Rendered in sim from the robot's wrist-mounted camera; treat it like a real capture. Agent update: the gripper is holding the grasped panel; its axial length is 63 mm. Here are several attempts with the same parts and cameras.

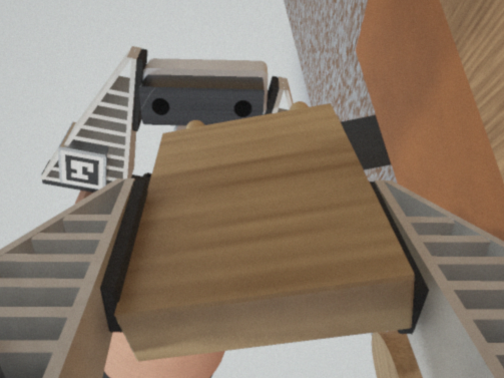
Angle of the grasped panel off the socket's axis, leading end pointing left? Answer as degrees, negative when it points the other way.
+2
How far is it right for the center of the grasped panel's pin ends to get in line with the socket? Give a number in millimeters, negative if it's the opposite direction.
-13
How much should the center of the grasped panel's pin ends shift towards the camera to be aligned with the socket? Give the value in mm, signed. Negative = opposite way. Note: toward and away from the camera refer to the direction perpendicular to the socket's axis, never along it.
-11
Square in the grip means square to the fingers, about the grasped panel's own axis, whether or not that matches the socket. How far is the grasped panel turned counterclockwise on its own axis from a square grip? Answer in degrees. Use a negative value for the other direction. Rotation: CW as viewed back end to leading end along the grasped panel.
+11
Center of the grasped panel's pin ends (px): (246, 119)
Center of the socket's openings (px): (201, 107)

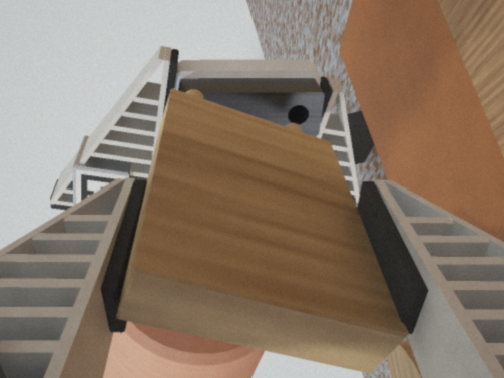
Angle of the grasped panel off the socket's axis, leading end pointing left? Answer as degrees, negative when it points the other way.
-1
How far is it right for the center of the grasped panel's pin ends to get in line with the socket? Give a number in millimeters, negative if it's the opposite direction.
+2
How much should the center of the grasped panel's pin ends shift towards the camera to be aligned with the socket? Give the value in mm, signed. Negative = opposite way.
-4
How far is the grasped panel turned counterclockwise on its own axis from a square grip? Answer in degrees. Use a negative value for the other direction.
-20
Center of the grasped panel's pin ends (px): (243, 115)
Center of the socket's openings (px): (250, 115)

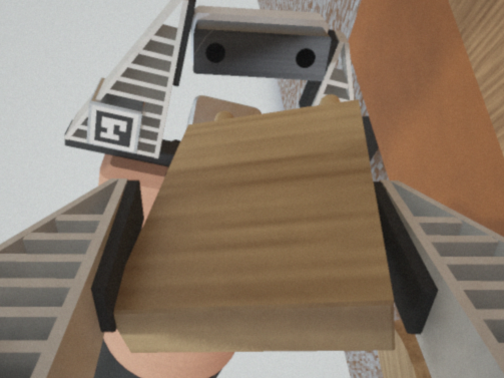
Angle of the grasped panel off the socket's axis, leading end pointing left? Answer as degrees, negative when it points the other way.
-9
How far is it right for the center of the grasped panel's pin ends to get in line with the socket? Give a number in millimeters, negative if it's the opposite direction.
-1
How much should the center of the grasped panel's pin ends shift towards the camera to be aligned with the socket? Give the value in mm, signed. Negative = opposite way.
+6
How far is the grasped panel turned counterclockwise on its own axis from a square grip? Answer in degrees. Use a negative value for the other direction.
+14
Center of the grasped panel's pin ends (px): (276, 110)
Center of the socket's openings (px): (260, 55)

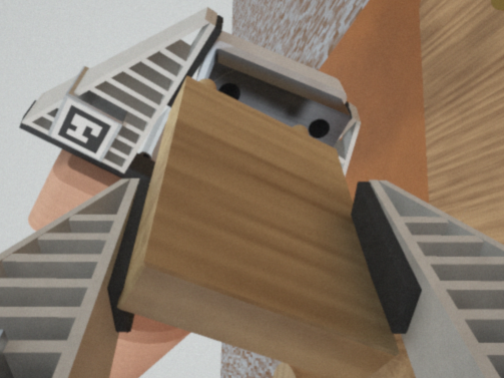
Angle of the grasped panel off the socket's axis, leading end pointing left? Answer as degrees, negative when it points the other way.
-1
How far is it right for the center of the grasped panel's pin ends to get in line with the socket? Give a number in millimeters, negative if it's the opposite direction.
+5
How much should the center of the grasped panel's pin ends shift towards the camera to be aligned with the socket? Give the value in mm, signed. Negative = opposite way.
-4
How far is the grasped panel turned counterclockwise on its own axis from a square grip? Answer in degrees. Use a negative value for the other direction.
-27
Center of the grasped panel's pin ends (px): (253, 110)
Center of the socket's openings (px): (275, 111)

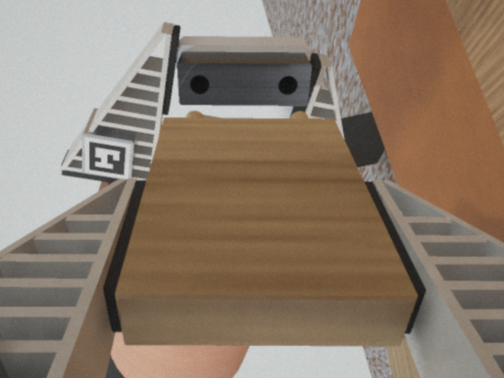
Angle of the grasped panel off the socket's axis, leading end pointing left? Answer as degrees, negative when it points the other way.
0
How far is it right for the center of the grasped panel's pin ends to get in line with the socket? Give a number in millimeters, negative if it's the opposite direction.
0
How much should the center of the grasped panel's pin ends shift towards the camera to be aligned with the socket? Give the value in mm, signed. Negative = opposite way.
0
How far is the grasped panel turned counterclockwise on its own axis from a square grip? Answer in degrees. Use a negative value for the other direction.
0
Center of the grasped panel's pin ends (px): (246, 119)
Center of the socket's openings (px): (243, 85)

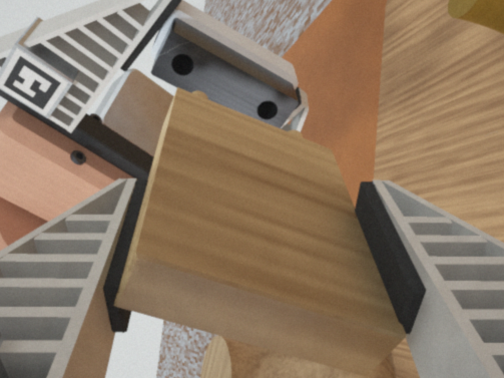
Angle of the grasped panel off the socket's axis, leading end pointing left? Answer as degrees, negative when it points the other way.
0
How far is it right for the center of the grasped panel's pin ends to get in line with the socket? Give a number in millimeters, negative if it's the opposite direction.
-5
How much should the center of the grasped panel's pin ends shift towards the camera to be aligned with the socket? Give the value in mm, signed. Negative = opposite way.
+3
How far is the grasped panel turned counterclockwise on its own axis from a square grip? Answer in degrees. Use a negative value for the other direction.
-23
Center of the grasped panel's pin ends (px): (246, 119)
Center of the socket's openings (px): (226, 88)

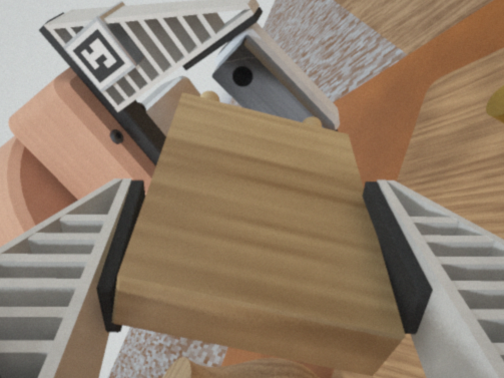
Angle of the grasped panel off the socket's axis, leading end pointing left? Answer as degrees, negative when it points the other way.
+5
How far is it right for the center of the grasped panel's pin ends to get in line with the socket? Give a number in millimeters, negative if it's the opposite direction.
+3
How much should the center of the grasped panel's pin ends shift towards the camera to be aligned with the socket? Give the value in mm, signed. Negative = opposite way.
-5
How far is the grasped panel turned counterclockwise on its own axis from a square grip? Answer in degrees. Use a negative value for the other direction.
-13
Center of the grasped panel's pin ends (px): (261, 111)
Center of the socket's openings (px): (275, 109)

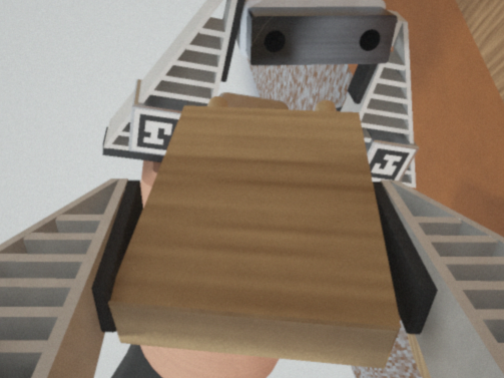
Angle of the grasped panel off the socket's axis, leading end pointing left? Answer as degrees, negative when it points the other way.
-11
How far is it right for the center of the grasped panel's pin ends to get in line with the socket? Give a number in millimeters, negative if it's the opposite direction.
+16
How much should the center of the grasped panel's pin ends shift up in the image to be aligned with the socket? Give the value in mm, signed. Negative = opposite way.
+10
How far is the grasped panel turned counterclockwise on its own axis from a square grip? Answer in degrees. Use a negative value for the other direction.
+2
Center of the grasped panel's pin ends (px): (271, 105)
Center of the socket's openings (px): (322, 40)
